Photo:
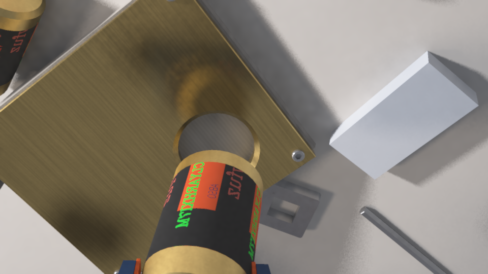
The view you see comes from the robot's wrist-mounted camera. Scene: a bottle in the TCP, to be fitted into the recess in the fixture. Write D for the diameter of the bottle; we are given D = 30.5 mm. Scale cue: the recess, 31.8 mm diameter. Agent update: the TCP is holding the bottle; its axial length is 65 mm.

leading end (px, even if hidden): (219, 181)
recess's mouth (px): (216, 150)
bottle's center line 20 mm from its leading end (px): (209, 223)
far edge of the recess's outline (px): (217, 184)
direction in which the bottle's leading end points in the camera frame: [0.12, -0.60, 0.79]
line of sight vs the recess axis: 26 degrees
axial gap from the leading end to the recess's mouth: 36.2 mm
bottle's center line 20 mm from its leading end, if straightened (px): (219, 212)
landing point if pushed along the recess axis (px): (218, 137)

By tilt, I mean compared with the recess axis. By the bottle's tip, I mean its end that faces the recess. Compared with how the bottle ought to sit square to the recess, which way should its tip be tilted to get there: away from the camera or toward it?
Away from the camera

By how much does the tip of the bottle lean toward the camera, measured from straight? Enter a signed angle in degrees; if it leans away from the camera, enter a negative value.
13°

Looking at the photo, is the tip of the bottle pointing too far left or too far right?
It's pointing too far right.

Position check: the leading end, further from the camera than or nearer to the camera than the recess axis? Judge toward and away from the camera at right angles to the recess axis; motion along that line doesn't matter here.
nearer
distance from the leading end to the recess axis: 6.0 mm
